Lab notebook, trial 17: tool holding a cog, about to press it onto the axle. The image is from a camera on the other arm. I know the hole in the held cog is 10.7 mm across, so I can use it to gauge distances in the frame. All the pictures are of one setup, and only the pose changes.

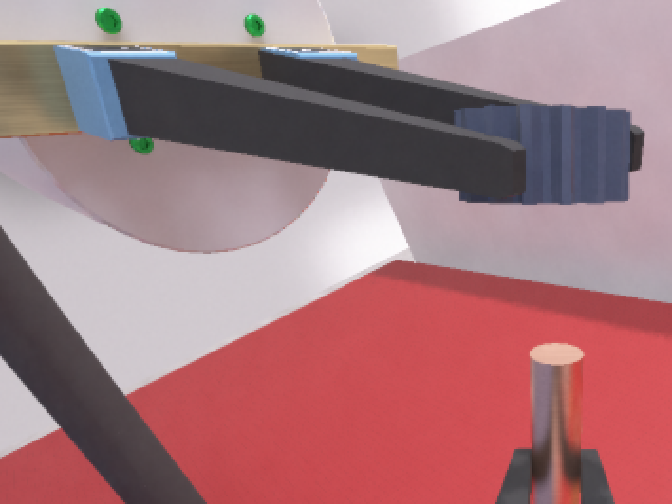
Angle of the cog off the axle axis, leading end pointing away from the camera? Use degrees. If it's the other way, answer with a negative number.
-8
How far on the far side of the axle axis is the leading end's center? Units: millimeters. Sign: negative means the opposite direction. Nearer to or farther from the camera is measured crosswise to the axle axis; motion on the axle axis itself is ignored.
-0.4
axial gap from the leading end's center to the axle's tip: 28.0 mm

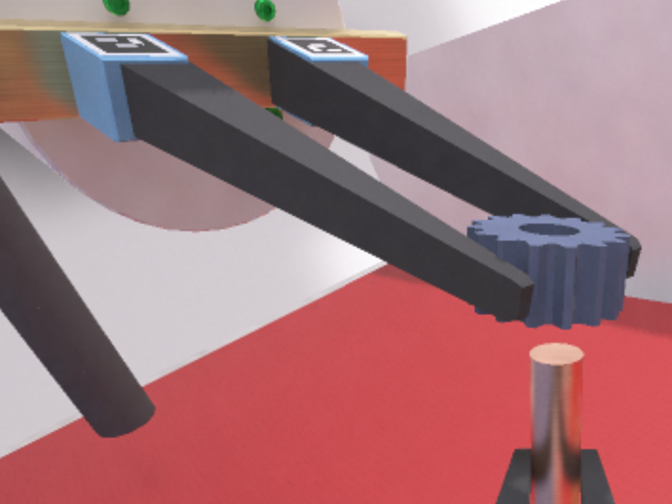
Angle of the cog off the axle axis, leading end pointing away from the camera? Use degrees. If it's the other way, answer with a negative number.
-3
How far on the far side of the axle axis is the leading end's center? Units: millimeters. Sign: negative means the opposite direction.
0.1
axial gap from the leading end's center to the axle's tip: 9.6 mm

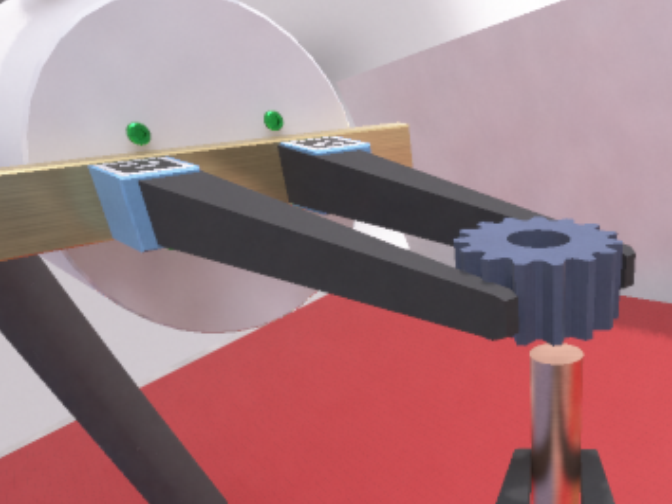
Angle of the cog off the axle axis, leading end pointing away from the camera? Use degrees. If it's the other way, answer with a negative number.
2
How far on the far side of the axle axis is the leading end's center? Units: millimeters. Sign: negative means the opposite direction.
-3.4
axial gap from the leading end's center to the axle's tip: 9.1 mm
